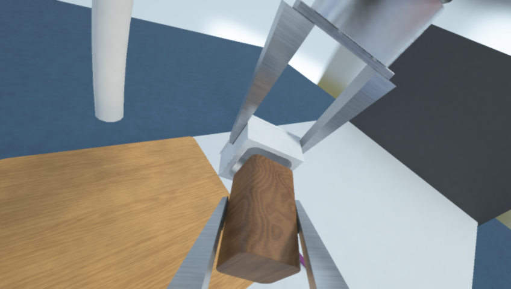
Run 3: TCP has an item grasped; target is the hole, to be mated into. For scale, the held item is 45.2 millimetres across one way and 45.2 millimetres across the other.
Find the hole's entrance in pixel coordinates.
(259, 169)
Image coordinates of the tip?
(262, 175)
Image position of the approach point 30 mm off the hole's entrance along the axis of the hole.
(261, 195)
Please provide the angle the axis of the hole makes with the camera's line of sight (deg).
51
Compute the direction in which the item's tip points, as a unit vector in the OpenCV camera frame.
[0.07, -0.66, 0.75]
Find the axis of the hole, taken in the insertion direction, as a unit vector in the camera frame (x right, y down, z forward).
[-0.02, -0.70, 0.71]
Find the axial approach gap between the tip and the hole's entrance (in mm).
9.0
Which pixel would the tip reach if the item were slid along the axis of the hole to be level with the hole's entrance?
(262, 167)
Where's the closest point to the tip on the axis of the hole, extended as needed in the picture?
(260, 176)
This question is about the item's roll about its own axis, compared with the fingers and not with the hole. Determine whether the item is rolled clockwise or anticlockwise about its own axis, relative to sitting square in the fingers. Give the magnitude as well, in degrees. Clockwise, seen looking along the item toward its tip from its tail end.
30° clockwise
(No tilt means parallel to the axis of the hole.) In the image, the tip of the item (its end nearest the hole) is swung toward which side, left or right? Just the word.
right
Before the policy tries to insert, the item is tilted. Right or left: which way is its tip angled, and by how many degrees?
Right, 5 degrees
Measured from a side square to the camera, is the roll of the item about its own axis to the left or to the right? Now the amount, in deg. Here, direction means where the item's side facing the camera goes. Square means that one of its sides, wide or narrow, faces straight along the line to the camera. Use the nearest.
30° right
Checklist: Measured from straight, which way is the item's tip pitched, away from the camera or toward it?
The tip is pitched 3° away from the camera.
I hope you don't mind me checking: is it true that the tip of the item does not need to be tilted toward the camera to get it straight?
No
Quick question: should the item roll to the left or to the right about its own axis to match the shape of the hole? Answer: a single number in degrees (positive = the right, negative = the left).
0
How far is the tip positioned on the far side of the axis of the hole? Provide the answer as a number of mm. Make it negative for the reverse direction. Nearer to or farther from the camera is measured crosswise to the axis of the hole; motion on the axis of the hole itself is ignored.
-1.6
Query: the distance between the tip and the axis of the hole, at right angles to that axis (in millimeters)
2.8
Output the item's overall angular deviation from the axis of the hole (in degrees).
6
